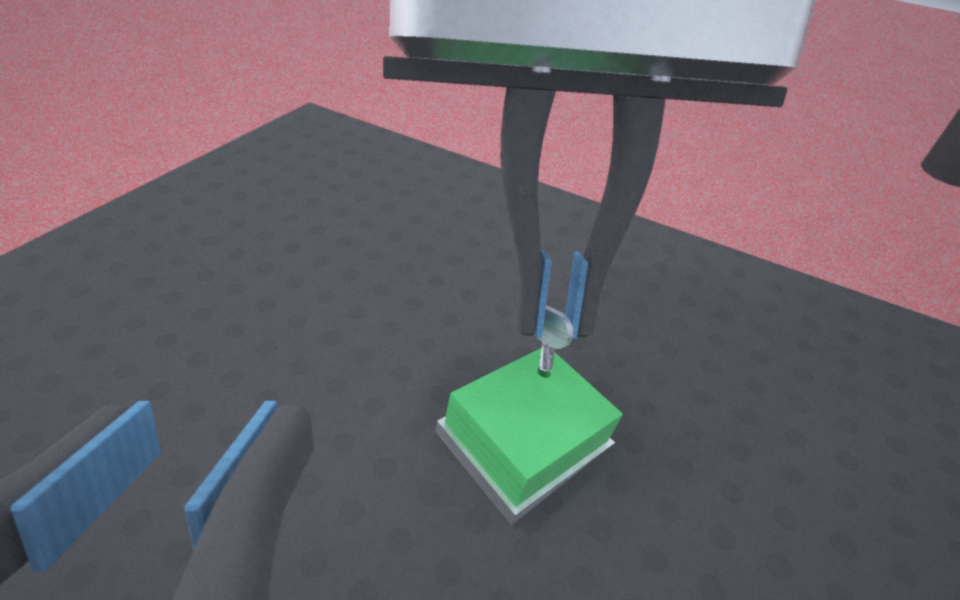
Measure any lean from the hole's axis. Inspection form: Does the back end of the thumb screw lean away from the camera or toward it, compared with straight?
The back end leans 14° away from the camera.
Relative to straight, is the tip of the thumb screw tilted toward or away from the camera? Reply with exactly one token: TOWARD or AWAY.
TOWARD
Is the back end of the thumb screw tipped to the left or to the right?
left
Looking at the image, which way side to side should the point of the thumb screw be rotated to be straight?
Left
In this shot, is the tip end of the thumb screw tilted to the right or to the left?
It's tilted to the right.
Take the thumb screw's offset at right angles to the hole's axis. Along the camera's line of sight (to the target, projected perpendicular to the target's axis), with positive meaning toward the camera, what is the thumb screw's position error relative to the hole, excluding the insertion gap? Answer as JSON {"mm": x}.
{"mm": 4.3}
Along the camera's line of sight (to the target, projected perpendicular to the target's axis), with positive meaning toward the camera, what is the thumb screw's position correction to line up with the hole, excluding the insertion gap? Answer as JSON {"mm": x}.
{"mm": -4.3}
